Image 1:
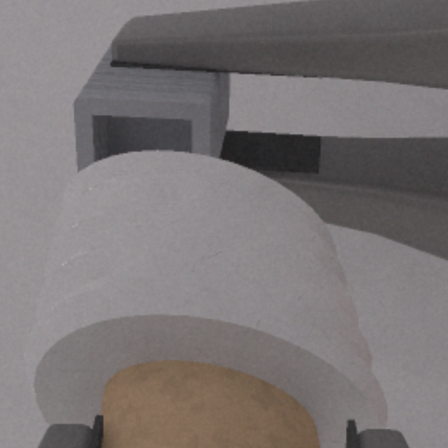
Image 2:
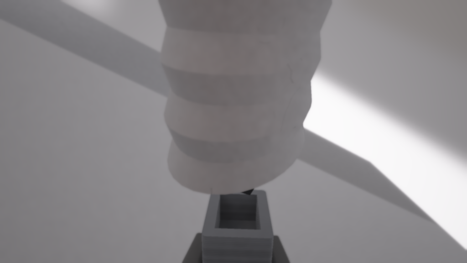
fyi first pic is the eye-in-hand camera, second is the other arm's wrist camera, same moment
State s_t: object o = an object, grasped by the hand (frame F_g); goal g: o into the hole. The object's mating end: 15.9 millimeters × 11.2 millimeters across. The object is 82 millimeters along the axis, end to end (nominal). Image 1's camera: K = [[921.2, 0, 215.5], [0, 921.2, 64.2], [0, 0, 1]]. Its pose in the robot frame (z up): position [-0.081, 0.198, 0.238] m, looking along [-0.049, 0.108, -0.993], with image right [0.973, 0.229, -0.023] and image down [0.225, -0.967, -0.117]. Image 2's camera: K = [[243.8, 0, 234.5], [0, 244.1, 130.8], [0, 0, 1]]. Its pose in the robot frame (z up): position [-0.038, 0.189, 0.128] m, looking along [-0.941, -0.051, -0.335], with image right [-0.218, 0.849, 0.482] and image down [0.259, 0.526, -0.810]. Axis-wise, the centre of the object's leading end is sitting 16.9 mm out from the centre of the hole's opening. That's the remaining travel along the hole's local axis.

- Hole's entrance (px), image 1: (142, 149)
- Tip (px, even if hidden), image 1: (199, 203)
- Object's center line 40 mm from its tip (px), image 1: (209, 384)
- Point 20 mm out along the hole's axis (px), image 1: (116, 212)
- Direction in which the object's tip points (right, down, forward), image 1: [-0.04, -0.32, 0.95]
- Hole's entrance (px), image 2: (238, 209)
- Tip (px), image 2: (240, 173)
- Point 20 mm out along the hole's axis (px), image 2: (239, 142)
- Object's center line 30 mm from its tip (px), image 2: (252, 21)
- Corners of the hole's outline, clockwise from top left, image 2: (220, 193), (257, 194), (260, 229), (214, 228)
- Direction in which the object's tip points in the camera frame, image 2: [-0.06, 0.90, 0.43]
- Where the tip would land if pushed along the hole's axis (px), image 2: (238, 238)
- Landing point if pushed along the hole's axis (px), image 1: (212, 151)
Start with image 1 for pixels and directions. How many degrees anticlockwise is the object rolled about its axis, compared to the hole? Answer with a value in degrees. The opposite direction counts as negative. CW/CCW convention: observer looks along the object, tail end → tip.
-20
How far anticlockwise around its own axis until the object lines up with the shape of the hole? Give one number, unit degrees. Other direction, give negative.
20
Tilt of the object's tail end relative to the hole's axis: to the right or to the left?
Right
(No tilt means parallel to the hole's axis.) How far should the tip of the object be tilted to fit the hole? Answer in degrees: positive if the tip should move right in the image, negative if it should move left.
+8°
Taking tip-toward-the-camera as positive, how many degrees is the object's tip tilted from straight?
-5 degrees
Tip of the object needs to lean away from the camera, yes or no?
No
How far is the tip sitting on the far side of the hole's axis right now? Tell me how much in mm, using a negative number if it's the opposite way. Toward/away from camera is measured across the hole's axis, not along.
-3.8
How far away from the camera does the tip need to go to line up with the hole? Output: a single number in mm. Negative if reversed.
3.8
